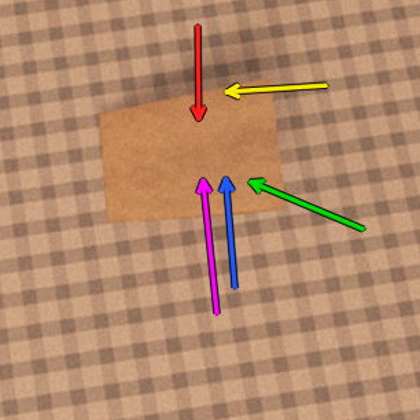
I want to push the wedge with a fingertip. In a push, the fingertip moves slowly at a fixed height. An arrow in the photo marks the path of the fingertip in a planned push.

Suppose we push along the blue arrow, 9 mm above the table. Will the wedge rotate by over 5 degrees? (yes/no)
yes

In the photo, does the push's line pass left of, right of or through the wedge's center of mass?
Right of it

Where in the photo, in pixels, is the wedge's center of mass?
(199, 157)

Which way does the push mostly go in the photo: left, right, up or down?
up

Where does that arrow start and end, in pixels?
From (234, 287) to (225, 179)
